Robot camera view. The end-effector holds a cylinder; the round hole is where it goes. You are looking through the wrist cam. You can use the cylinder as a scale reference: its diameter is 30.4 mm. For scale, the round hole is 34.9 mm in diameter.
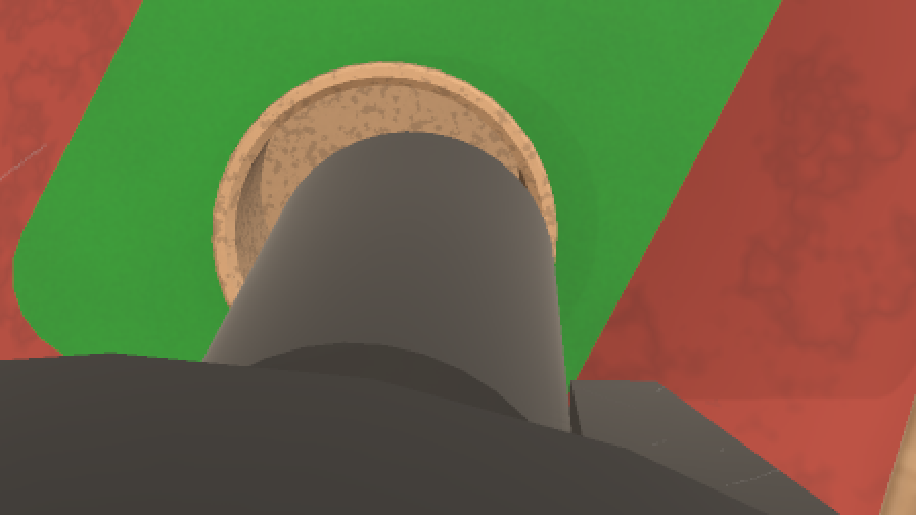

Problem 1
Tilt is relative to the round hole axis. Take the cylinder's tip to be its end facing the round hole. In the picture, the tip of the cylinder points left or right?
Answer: right
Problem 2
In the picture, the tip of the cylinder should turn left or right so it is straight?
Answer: left
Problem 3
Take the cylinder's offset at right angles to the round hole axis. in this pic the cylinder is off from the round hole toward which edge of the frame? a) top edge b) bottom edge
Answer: b
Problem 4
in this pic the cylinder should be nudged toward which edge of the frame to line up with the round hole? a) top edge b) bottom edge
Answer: a
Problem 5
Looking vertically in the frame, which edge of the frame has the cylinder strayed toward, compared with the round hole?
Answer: The bottom edge
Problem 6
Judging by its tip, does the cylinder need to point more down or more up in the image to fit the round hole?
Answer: down
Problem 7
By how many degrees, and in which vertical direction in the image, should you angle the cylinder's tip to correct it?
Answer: 4° down
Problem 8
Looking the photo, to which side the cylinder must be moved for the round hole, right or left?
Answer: Left
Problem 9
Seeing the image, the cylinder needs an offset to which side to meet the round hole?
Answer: The left
